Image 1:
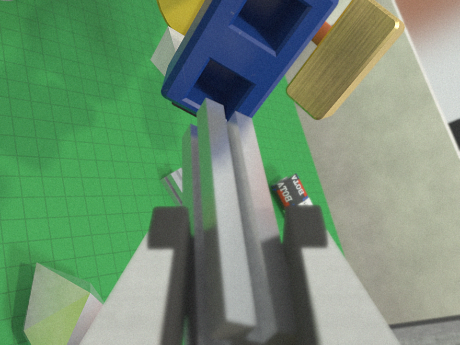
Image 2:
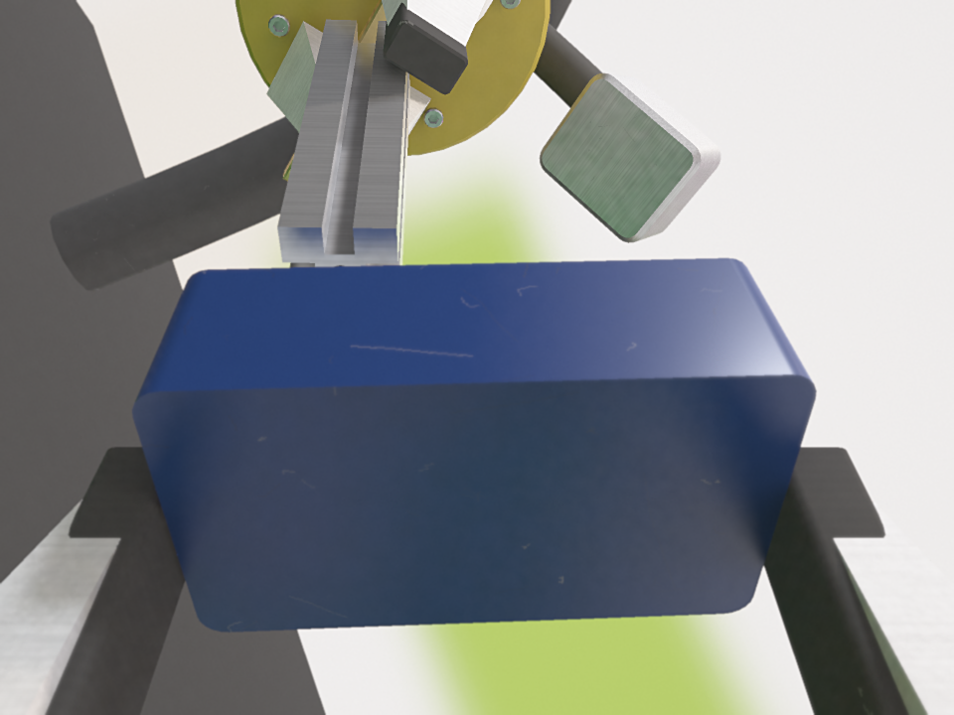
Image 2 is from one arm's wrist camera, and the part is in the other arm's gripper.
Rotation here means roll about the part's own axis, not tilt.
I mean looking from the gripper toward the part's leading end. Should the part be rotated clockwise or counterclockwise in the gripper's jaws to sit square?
counterclockwise
